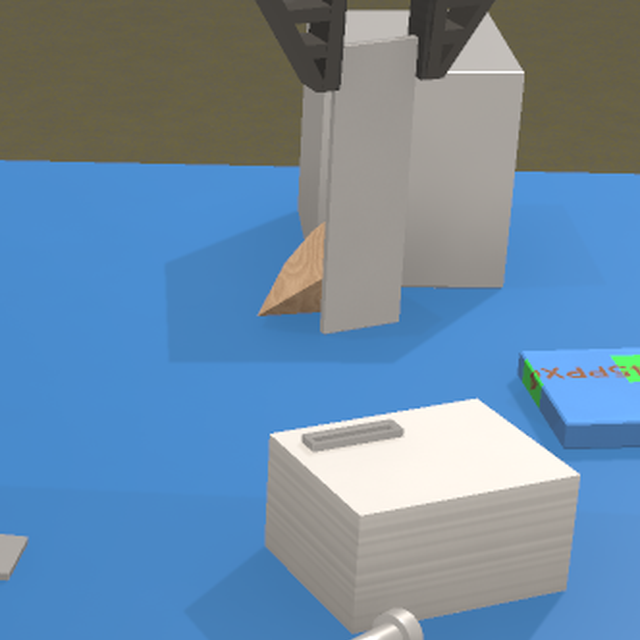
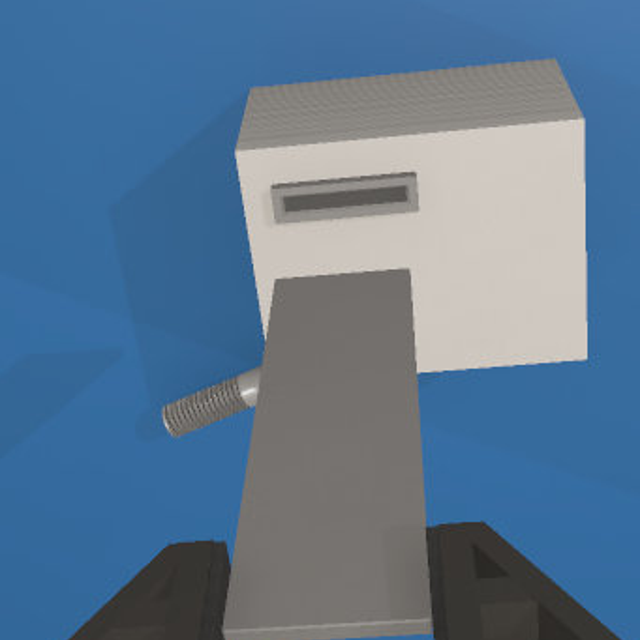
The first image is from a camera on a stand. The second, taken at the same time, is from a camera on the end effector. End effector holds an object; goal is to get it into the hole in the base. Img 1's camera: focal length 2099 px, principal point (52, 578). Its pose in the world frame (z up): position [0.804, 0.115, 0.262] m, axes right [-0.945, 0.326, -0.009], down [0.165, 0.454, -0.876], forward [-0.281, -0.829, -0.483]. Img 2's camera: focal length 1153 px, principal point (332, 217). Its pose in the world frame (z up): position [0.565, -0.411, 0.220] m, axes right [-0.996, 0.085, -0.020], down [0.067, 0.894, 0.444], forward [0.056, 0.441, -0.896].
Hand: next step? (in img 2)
It's lined up and straight, so push it straight in.
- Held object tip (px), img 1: (359, 327)
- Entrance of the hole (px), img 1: (353, 431)
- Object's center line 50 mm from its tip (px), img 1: (370, 131)
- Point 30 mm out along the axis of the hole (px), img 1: (360, 322)
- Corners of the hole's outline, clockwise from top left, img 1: (311, 436), (388, 423), (393, 427), (317, 440)
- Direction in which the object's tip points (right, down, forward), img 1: [0.02, 0.87, 0.49]
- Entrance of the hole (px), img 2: (345, 200)
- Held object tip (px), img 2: (342, 278)
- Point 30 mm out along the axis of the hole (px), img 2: (343, 283)
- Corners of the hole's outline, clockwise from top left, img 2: (282, 198), (405, 187), (407, 202), (284, 213)
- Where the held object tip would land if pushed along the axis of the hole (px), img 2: (344, 199)
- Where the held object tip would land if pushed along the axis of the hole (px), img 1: (352, 431)
